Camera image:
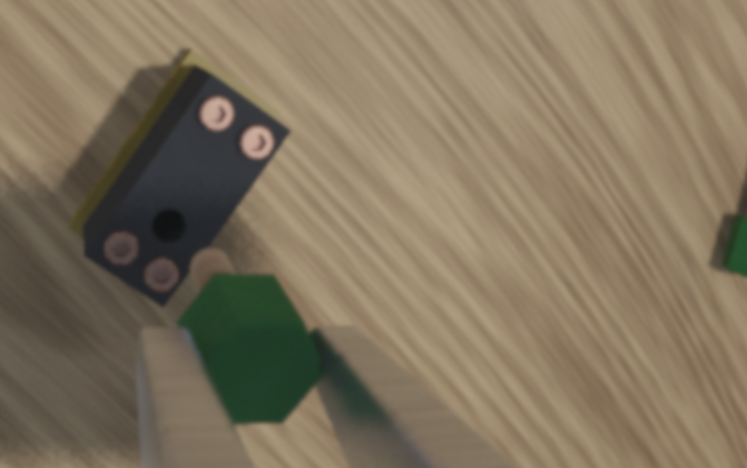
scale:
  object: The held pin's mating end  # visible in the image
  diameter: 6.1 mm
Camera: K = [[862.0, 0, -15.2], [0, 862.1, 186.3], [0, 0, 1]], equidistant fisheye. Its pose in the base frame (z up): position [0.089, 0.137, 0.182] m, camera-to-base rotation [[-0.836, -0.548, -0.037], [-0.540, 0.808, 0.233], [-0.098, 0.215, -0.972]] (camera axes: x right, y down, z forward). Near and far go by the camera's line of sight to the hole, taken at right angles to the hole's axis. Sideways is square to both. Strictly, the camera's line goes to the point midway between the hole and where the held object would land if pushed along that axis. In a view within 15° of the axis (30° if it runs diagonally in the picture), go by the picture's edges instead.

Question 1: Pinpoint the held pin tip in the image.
(209, 265)
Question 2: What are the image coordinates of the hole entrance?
(169, 226)
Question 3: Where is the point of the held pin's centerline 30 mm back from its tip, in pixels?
(255, 363)
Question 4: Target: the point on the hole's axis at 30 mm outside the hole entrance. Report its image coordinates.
(190, 276)
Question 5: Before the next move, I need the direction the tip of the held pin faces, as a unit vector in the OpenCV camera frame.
[0.05, -0.31, 0.95]
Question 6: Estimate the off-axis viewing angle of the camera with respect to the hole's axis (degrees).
16°
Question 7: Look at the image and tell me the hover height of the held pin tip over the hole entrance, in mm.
30 mm
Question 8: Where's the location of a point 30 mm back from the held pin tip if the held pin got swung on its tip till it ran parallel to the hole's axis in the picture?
(246, 341)
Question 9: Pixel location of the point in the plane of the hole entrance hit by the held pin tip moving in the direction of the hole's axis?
(184, 216)
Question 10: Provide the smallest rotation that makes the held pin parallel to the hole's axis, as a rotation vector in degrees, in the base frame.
[3, 5, 0]
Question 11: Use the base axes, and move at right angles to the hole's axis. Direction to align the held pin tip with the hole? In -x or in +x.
+x
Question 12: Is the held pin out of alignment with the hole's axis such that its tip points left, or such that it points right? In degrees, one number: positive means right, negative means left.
0
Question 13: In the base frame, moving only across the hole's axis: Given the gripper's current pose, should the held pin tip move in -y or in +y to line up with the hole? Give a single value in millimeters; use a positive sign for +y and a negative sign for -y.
3
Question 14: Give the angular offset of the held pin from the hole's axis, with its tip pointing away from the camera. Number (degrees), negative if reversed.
-6
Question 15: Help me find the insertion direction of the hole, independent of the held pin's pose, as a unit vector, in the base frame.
[0.00, 0.00, -1.00]
